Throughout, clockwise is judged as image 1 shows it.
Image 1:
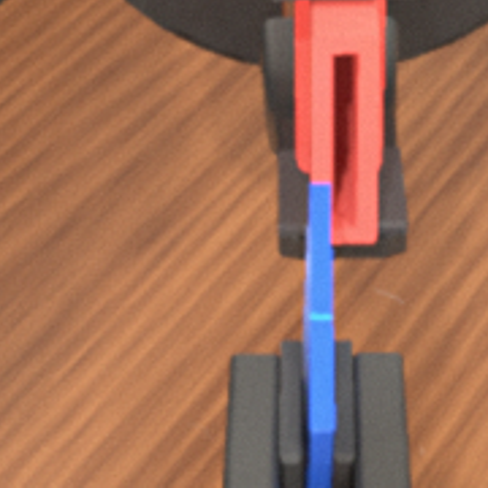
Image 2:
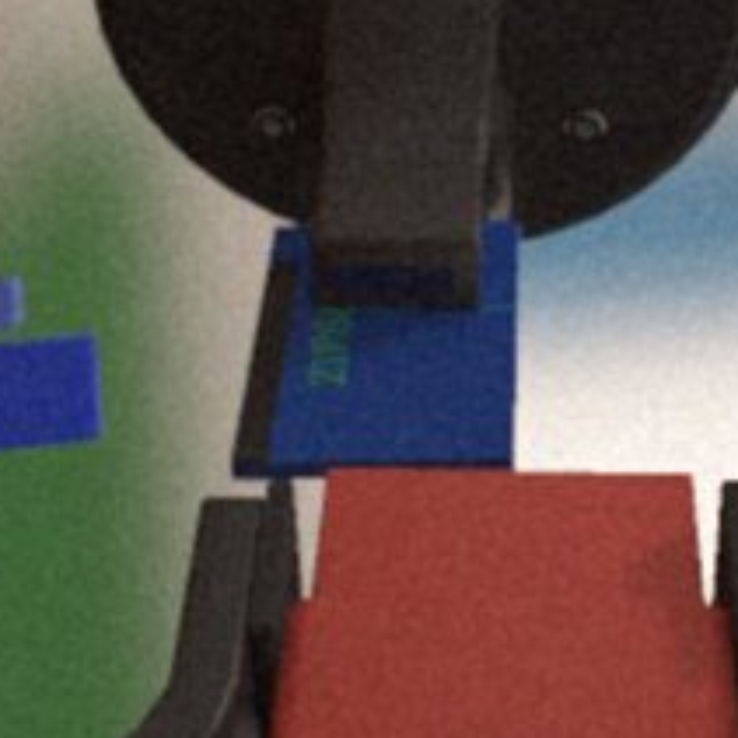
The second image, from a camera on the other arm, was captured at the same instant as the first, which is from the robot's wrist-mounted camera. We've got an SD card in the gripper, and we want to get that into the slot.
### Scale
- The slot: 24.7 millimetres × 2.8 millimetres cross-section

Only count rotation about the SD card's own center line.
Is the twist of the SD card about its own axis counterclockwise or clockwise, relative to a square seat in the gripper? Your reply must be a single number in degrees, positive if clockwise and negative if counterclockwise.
+3
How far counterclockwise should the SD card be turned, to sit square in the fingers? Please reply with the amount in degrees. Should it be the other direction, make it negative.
+3
